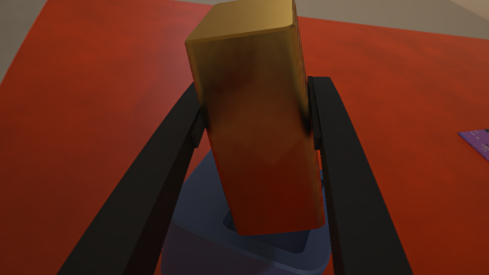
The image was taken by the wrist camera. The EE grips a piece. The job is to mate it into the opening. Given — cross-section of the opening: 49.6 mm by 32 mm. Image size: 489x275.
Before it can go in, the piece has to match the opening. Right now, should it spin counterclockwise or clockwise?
clockwise

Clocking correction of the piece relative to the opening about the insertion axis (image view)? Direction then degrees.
CW 14 deg

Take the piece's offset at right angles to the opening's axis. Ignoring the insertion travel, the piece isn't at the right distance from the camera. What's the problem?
It's too close to the camera.

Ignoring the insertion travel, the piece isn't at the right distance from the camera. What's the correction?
Move it farther from the camera.

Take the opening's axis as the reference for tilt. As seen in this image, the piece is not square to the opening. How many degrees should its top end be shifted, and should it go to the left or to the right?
23 degrees, to the right

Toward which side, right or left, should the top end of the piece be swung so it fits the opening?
right
